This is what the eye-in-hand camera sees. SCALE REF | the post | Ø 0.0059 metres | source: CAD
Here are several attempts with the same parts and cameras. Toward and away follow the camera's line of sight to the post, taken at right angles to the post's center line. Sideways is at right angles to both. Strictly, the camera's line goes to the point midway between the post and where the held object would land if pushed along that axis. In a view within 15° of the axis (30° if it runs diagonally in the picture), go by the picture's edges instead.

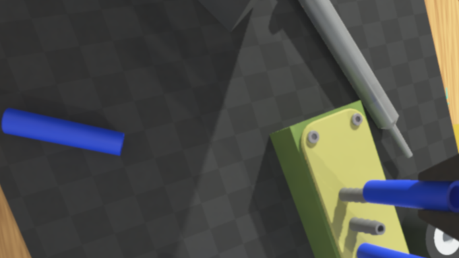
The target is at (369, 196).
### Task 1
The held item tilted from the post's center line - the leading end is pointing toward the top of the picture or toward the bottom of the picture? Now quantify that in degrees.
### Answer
1 degree up

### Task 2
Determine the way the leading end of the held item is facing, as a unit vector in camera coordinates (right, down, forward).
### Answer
[-0.40, -0.04, 0.91]

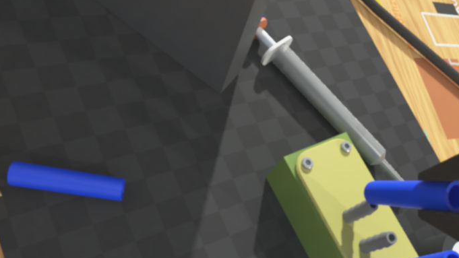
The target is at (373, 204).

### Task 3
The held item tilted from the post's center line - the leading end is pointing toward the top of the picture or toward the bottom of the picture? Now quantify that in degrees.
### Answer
19 degrees up

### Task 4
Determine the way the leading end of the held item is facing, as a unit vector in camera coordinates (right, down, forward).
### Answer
[-0.38, -0.02, 0.92]

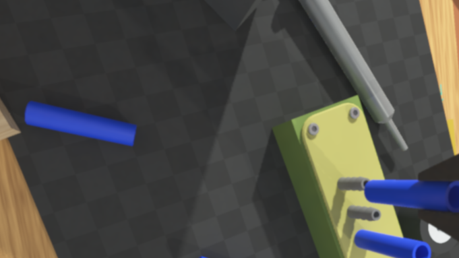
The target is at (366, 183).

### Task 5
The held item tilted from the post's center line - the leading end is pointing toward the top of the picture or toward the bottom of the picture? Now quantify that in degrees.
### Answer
1 degree up

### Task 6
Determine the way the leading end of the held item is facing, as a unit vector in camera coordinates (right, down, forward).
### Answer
[-0.38, -0.04, 0.93]

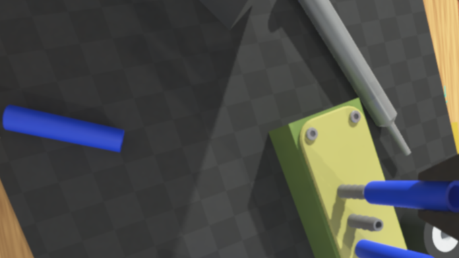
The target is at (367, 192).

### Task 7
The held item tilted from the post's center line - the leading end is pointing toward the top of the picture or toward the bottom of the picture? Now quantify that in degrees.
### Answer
0 degrees

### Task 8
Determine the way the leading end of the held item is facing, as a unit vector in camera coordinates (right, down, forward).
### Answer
[-0.38, -0.02, 0.92]

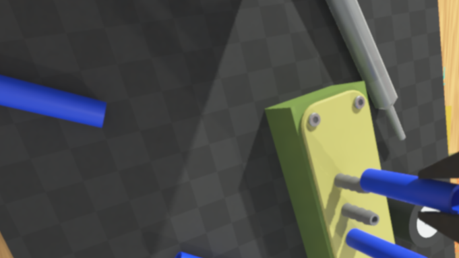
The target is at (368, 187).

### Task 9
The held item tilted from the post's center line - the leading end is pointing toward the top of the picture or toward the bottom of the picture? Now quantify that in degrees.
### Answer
0 degrees

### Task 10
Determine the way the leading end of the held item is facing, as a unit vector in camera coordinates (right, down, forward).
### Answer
[-0.46, -0.18, 0.87]

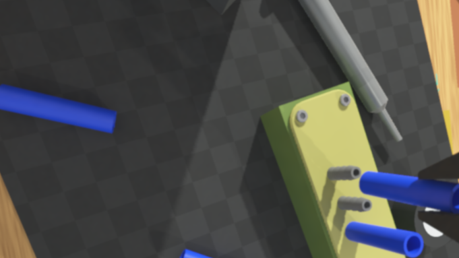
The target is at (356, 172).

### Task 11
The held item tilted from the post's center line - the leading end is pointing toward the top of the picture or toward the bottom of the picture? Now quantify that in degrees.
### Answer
7 degrees up

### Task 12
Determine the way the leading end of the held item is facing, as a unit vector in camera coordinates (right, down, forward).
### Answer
[-0.48, -0.14, 0.87]

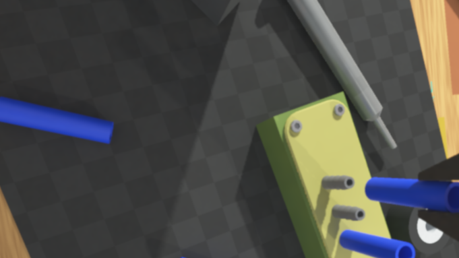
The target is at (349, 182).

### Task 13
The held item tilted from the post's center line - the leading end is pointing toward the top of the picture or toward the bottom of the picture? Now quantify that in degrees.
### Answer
2 degrees up

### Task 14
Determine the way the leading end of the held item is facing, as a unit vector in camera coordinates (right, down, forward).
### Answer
[-0.37, -0.07, 0.93]

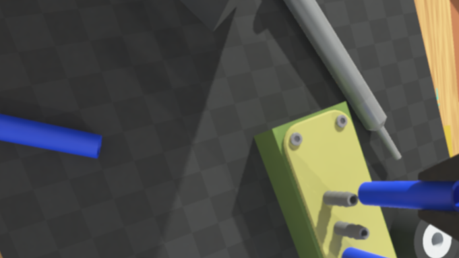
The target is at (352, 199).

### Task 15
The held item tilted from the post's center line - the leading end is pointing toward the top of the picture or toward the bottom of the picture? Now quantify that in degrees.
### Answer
1 degree down

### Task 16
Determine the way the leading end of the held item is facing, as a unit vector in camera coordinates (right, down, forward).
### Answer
[-0.50, -0.01, 0.87]
